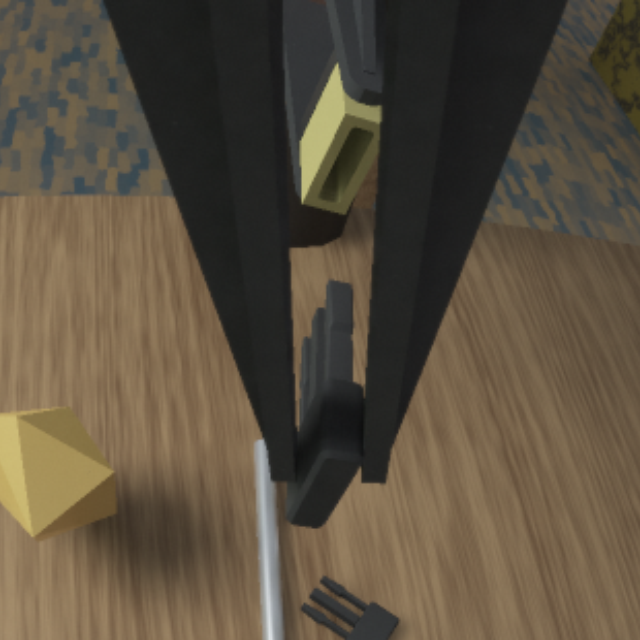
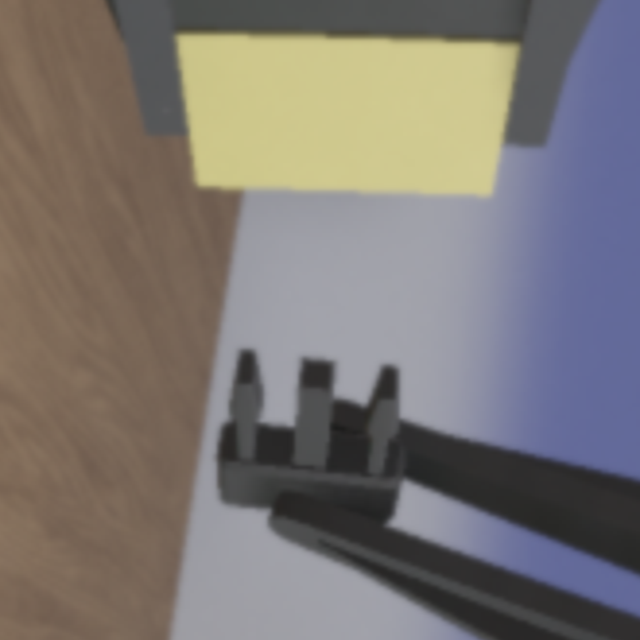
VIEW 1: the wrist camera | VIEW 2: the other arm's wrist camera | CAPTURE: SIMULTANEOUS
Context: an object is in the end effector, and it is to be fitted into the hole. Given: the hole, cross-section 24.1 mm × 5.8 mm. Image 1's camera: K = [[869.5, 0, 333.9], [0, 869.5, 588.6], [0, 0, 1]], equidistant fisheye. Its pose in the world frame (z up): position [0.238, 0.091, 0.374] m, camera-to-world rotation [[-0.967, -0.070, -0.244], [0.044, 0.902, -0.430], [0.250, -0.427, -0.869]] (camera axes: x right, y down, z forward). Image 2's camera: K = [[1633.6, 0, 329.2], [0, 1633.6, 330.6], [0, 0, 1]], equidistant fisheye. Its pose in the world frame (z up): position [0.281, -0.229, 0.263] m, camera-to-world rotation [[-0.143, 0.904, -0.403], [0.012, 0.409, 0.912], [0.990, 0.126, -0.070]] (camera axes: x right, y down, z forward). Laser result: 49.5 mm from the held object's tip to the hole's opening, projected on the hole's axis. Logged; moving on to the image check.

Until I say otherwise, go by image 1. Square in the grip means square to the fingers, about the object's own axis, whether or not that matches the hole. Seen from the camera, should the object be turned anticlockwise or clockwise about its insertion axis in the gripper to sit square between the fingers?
Anticlockwise
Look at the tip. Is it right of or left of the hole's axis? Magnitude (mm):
6.3 mm left
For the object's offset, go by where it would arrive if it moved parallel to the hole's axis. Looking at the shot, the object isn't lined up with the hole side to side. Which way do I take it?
Right
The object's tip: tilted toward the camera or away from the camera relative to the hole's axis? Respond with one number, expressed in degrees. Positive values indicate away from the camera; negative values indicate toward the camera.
-1
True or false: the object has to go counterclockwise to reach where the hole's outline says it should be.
False.
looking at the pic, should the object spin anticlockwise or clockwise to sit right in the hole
clockwise
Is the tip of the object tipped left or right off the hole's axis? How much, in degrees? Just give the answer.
3° right
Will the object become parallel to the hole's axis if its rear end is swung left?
no
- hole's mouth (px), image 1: (345, 166)
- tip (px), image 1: (326, 314)
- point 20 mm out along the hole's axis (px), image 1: (349, 218)
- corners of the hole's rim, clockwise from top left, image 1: (352, 126), (375, 132), (338, 204), (316, 198)
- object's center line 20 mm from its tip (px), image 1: (324, 391)
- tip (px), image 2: (317, 374)
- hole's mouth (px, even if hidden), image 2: (345, 141)
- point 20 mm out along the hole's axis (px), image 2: (343, 230)
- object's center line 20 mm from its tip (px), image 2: (312, 434)
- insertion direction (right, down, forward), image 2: [0.00, -0.41, -0.91]
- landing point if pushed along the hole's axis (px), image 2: (315, 187)
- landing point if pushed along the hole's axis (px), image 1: (319, 169)
